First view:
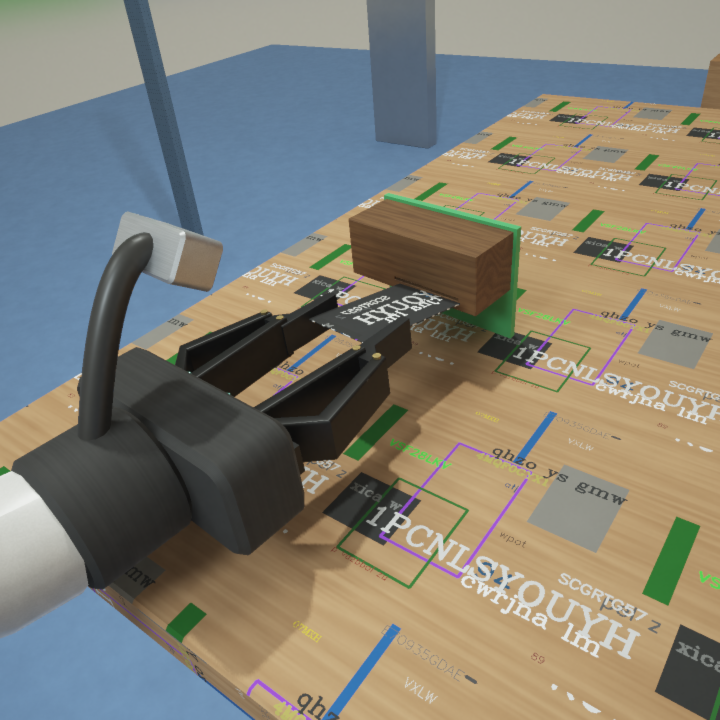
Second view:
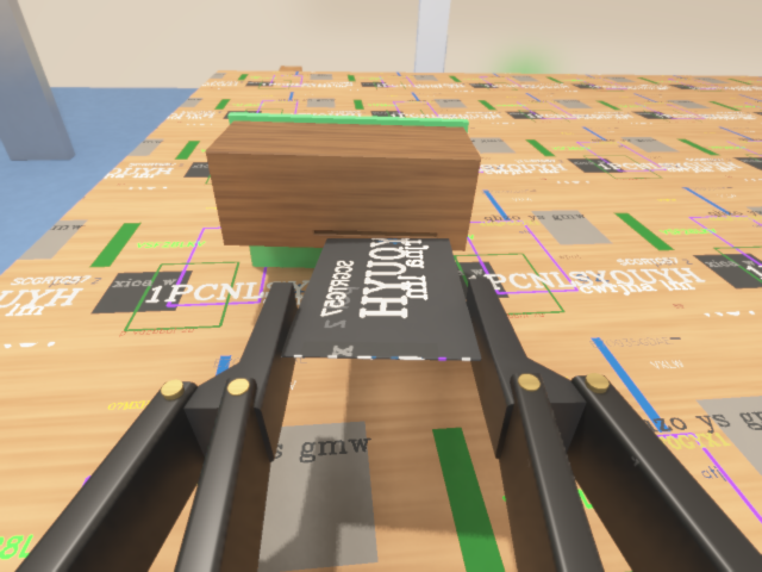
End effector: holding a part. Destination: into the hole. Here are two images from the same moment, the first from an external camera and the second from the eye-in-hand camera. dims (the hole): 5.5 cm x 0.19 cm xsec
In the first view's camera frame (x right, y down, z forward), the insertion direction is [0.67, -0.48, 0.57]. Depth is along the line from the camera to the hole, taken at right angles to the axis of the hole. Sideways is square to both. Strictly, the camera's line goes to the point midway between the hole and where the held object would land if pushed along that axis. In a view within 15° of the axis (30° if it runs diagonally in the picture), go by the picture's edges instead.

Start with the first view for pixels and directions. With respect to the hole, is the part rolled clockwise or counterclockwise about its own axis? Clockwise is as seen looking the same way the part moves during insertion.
counterclockwise
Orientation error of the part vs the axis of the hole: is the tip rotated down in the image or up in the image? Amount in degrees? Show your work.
Tip at (428, 293)
50 mm back along its center line: (378, 314)
If it were straight, that would be at (381, 325)
The difference has a component of 11.3 px up in the image
At about 1.55 px/mm, that's 11.3 / 1.55 = 7.3 mm
Its tail end leans asin(7.3 / 50) = 8° that way, so its tip points down in the image
Answer: down, 8°
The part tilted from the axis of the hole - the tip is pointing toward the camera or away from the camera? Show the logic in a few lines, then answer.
If it were straight, the part would be seen about 47° from end-on
It's seen about 44° from end-on
Its tail end leans 47 - 44 = 3° toward the camera, so its tip points away from the camera
Answer: away
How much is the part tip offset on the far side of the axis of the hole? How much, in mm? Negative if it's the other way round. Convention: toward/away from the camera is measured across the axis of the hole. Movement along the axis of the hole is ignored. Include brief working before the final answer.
The first view: tip at (428, 293), hole at (424, 288)
The second view: tip at (387, 238), hole at (375, 234)
Let g be the gap along the axis, d the offset away from the first view's camera, and s the offset downward in the first view
s ≈ 4.3 mm
In the first view it looks -0.5 mm out along the axis: 0.73 g + 0.68 d = -0.5
In the second view it looks 5.4 mm across the axis (right is positive): -0.75 d + 0.66 s = 5.4
Solving: g = 2.5 mm, d = -3.4 mm
Answer: -3.4
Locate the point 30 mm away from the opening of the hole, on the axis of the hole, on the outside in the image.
(397, 307)
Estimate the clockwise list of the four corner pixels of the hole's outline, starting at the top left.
(395, 277), (456, 298), (456, 301), (395, 279)
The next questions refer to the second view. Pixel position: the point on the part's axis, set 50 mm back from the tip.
(383, 293)
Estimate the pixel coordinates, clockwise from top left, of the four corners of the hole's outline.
(315, 230), (435, 233), (435, 237), (315, 234)
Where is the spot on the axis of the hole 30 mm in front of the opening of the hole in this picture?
(375, 272)
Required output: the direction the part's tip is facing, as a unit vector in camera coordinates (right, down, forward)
[0.06, -0.45, 0.89]
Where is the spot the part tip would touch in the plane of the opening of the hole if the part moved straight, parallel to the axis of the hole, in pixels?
(387, 236)
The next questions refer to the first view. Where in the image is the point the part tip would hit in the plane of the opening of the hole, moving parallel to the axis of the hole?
(431, 291)
